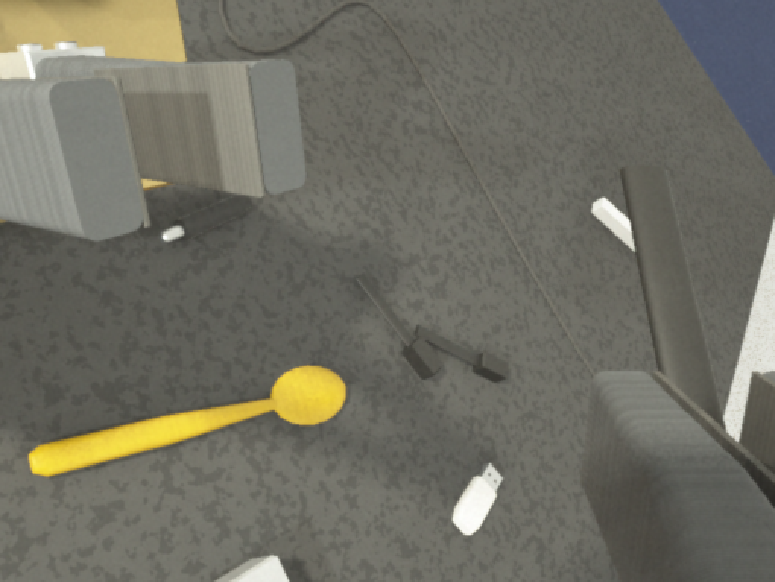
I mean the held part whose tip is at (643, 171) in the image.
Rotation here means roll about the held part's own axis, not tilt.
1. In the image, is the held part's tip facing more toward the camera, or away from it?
away

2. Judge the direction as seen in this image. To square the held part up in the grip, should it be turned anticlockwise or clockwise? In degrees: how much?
anticlockwise, 7°
